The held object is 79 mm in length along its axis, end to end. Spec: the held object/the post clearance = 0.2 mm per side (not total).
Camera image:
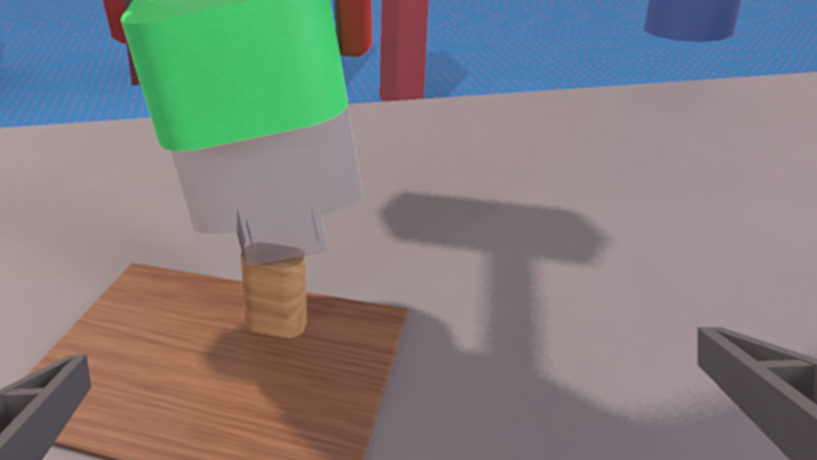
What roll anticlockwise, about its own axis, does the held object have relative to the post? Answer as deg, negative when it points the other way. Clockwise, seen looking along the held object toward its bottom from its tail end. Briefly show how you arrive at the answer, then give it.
Across its bottom, its midline runs from (245, 251) to (325, 236)
Matched to the post, that would run from (247, 243) to (324, 244)
So it's rolled about 21° anticlockwise
So: 21
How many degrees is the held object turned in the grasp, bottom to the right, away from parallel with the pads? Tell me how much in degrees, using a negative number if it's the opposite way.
9
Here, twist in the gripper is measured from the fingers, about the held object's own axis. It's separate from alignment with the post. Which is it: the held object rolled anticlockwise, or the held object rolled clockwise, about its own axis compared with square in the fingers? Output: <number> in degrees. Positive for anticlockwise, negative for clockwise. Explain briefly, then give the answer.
Across its bottom, its midline runs from (245, 251) to (325, 236)
Square in the fingers, that would run from (247, 243) to (324, 244)
So it's rolled about 21° anticlockwise
So: 21
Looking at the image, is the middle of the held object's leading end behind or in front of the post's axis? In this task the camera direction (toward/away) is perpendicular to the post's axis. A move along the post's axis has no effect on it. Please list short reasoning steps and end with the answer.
Bottom at (285, 244), post at (272, 254)
Gap along the axis ≈ 4.5 mm
Pushed straight on, it lands at (285, 256)
Its miss has a component of 2.7 px toward the viewer
Scale that way ≈ 1.74 px/mm
Offset = 2.7 / 1.74 = 1.6 mm
So: in front
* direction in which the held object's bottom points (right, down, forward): [0.22, 0.88, 0.42]
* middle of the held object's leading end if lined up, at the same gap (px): (272, 241)
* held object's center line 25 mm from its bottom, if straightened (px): (282, 168)
